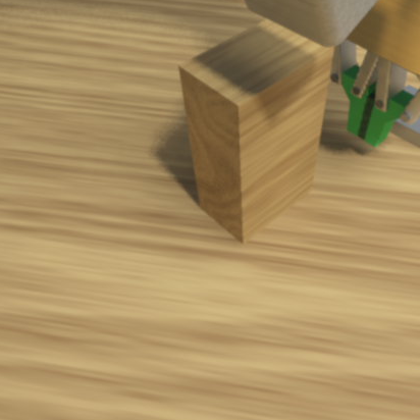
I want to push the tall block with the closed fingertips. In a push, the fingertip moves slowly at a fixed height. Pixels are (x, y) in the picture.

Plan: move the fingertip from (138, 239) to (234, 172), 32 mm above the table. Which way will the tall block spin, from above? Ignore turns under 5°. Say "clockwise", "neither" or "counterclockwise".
neither
